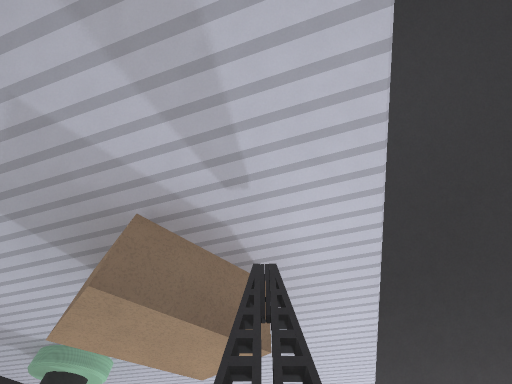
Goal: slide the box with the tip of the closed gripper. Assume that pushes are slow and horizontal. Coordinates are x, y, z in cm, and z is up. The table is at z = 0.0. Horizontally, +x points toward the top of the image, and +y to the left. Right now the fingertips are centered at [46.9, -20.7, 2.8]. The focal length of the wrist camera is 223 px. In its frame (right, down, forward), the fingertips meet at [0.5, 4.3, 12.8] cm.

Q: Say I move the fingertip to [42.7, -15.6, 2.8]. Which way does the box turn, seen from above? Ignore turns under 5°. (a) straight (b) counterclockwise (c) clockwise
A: a

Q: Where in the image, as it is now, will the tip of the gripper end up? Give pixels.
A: [188, 304]

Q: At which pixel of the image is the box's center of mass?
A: [173, 307]
